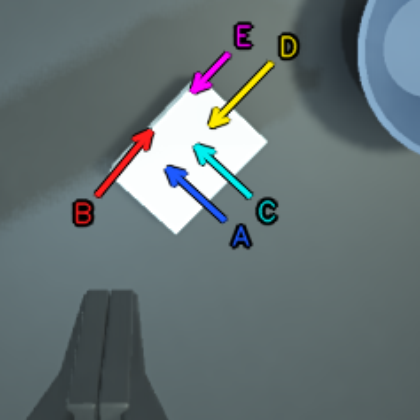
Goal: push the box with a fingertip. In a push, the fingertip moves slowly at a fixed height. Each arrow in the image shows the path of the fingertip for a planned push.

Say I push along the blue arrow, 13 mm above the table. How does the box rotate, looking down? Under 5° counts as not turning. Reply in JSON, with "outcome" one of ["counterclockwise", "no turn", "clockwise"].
{"outcome": "clockwise"}
